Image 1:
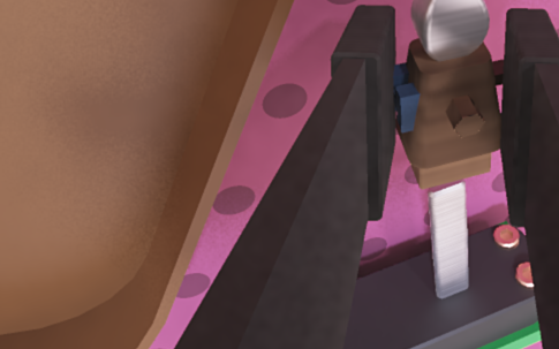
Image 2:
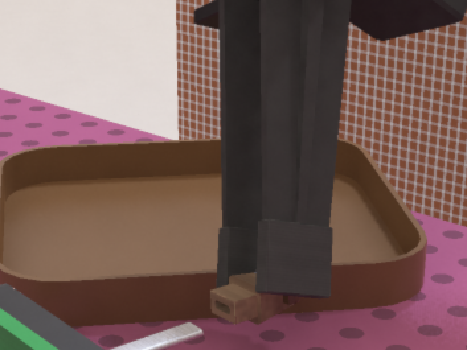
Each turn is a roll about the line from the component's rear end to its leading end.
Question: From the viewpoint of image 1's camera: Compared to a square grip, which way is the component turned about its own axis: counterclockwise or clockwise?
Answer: Counterclockwise

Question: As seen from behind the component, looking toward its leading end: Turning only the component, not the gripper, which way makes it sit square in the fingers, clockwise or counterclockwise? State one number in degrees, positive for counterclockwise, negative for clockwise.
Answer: -20.1

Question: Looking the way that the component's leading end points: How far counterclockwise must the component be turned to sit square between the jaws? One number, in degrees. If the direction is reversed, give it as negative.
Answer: -20.1
